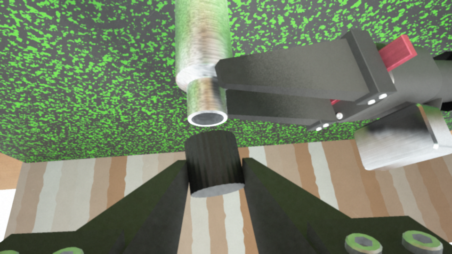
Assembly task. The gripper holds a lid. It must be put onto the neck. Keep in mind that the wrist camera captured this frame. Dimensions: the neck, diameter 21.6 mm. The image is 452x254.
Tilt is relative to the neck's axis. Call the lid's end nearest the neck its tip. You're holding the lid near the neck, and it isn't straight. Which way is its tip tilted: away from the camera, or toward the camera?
away

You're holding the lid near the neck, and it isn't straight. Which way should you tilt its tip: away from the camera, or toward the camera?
toward

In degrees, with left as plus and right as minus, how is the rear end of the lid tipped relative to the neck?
-6°

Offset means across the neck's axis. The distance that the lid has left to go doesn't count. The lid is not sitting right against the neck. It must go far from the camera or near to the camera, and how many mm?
Near to the camera, by 4.7 mm.
